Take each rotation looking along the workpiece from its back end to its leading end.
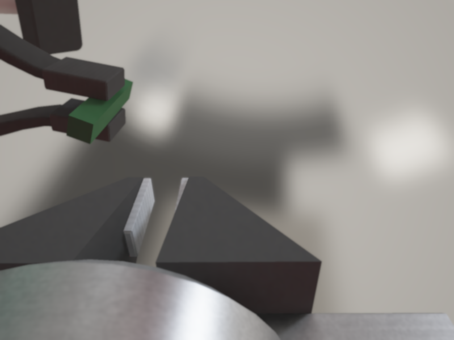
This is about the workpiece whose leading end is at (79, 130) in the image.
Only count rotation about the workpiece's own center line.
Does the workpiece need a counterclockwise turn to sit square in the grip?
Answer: no

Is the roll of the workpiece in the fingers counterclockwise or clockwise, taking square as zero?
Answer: counterclockwise
